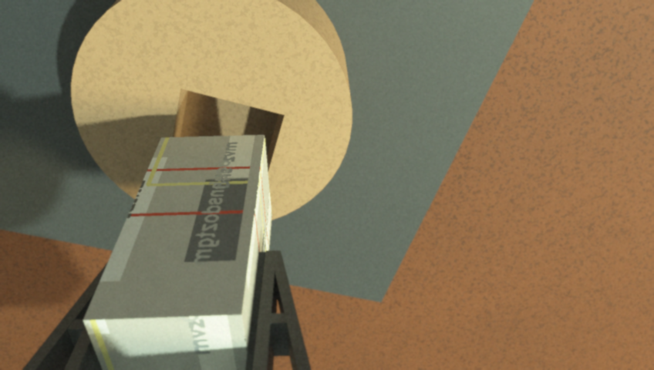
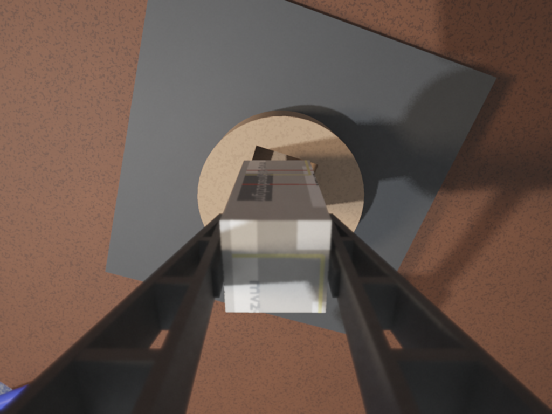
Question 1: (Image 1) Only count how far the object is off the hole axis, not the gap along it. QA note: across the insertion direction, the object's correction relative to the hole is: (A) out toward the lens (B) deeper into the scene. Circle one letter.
A
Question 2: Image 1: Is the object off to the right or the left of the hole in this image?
The right
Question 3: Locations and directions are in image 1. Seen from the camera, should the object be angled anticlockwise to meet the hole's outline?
No
